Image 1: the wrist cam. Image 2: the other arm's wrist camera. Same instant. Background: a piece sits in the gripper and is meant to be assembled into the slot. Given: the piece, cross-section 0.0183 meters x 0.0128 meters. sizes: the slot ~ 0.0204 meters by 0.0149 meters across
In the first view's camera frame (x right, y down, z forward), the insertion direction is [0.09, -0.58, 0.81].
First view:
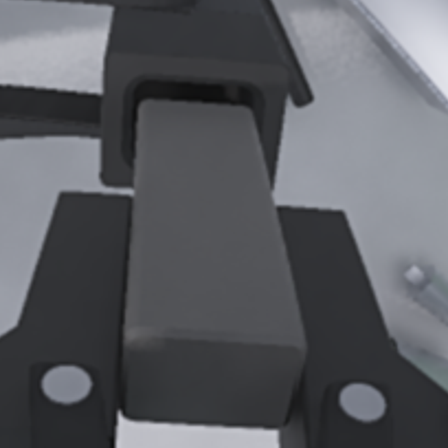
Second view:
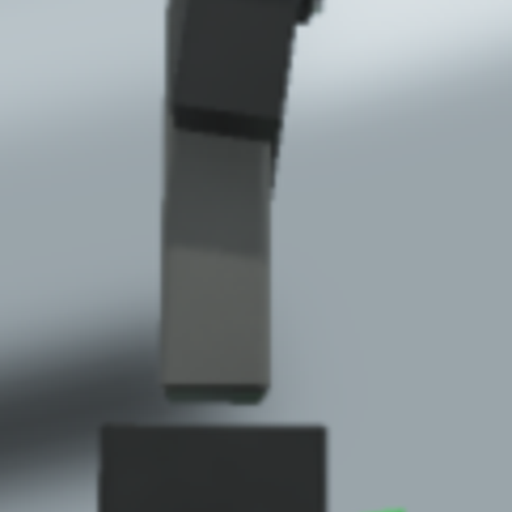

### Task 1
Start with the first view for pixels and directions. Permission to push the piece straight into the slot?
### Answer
Yes. It's lined up and straight, so guide it straight in.
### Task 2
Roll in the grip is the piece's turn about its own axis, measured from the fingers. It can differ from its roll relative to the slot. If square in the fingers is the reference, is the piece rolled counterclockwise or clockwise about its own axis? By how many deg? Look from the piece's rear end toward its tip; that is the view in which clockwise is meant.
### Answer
0°
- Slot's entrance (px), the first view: [192, 127]
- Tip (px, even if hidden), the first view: [193, 137]
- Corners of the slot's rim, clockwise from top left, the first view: [133, 81], [257, 90], [247, 171], [129, 163]
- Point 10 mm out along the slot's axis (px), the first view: [194, 152]
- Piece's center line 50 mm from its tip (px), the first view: [207, 323]
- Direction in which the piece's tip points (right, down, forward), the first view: [0.09, -0.58, 0.81]
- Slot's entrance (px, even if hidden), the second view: [214, 432]
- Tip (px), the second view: [215, 398]
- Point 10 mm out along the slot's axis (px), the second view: [215, 349]
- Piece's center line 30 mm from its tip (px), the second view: [217, 154]
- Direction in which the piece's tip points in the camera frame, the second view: [-0.01, 0.99, -0.13]
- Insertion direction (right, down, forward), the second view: [-0.01, 0.99, -0.13]
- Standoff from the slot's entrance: 4.2 mm
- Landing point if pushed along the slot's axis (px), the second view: [214, 432]
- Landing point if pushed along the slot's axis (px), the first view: [192, 127]
